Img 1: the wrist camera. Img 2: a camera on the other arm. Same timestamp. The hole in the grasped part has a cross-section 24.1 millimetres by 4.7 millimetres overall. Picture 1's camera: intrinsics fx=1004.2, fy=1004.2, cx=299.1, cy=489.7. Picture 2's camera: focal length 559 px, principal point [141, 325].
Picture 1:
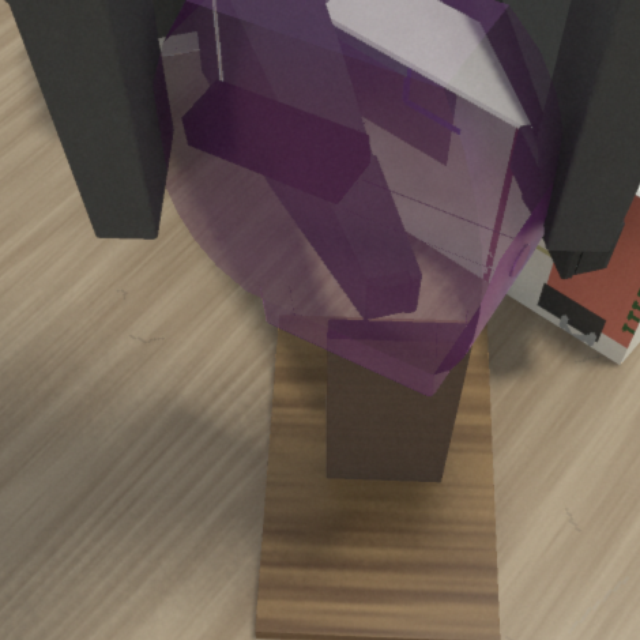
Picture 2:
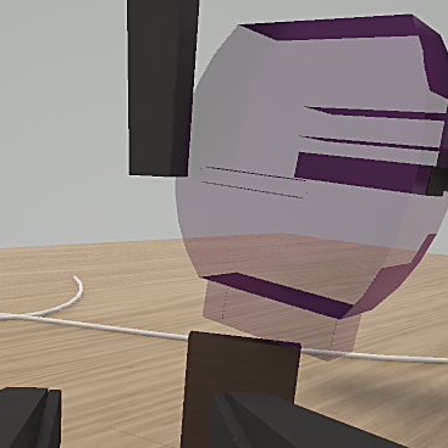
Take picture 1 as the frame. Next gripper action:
Swing the grasped part's back end 4.4 degrees right, pivoting on its lower end. Twist it 29.5 degrees counterclockwise, as seen from its back end. Move the grasped part 5.7 mm right and 2.3 mm away from the camera. Then push it straight on.
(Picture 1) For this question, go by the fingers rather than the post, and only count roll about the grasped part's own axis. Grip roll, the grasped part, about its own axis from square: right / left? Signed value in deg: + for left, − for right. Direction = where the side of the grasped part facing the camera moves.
29.5
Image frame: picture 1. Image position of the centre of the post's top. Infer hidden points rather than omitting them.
[399, 331]
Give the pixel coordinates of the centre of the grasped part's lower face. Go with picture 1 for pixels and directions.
[363, 334]
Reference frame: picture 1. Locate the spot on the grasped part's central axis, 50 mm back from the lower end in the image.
[347, 67]
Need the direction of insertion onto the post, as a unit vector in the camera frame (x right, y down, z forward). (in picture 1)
[0.02, 0.46, 0.89]
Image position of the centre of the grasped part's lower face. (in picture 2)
[273, 333]
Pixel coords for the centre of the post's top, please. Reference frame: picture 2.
[244, 339]
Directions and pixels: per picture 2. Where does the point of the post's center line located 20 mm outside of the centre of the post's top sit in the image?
[253, 244]
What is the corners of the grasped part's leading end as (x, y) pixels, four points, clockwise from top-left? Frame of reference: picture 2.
[200, 316], [229, 310], [353, 352], [328, 362]
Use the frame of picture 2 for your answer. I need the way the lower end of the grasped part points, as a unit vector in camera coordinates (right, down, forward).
[-0.12, 0.95, 0.30]
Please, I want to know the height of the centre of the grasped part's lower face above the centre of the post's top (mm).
1.4 mm
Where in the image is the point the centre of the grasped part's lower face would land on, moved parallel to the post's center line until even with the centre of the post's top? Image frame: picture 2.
[272, 339]
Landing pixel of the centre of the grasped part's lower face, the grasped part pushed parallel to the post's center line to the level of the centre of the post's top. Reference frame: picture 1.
[363, 339]
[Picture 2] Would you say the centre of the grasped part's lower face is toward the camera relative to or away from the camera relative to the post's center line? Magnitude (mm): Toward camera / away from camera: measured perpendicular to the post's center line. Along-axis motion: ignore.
Away, 1.8 mm
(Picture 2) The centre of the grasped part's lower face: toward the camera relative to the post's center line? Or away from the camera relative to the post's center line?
Away
